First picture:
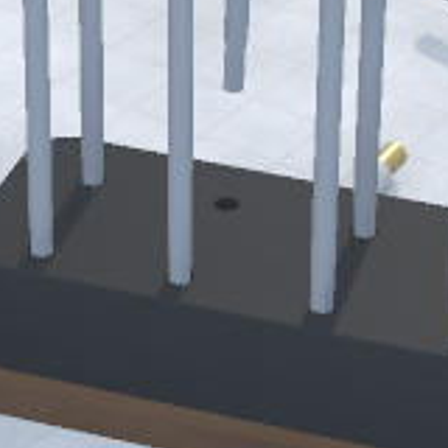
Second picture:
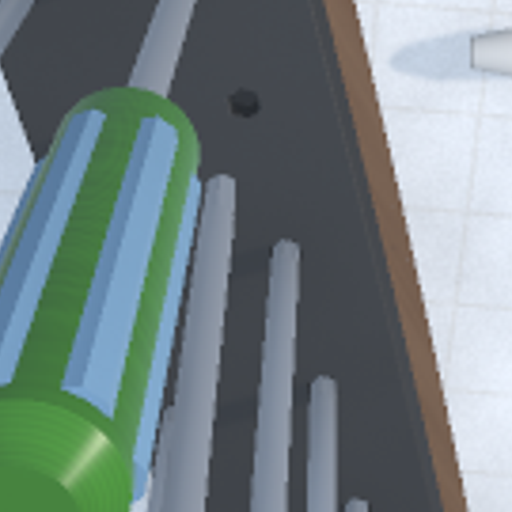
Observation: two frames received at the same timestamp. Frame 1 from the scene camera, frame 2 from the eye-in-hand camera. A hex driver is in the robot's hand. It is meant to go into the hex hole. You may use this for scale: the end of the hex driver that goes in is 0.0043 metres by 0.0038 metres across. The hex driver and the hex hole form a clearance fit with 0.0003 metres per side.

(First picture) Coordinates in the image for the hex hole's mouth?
(226, 203)
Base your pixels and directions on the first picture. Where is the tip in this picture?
(233, 88)
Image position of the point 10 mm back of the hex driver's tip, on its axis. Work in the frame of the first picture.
(235, 40)
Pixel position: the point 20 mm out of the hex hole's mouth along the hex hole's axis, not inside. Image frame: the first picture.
(227, 111)
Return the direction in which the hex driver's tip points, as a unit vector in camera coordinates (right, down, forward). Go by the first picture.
[-0.03, 0.84, 0.54]
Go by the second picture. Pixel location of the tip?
(221, 186)
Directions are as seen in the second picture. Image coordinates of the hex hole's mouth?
(243, 104)
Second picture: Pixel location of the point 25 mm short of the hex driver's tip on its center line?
(210, 274)
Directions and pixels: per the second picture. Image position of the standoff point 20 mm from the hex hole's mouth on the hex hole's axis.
(235, 155)
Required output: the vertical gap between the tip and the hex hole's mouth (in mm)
26.4 mm
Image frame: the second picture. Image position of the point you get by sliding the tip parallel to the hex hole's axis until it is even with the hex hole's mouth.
(234, 116)
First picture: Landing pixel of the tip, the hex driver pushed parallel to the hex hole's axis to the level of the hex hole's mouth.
(231, 210)
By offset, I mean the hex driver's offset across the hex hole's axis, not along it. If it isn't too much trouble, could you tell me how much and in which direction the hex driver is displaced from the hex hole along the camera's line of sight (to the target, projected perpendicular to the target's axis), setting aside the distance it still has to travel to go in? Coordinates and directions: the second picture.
2.3 mm away from the camera
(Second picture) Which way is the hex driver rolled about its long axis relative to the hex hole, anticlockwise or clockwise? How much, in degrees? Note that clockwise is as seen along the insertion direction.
Can't tell exactly from this view: somewhere between 39° clockwise and 4° clockwise. I'd look again from closer, or from another side.
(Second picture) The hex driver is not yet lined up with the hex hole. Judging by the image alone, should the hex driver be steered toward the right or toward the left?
Toward the right
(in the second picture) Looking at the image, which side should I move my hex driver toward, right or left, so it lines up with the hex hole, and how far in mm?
Right, 1.1 mm
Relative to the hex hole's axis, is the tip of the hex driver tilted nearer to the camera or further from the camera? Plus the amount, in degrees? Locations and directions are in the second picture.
Nearer, 1°
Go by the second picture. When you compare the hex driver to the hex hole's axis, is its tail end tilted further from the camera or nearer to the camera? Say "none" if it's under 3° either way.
none
